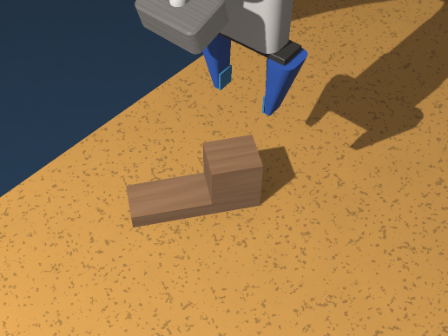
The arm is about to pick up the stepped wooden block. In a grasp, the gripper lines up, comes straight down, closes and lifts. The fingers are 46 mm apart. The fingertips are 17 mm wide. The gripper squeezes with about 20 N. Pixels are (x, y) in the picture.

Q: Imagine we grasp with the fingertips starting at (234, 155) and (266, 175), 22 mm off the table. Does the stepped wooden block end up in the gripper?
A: No.
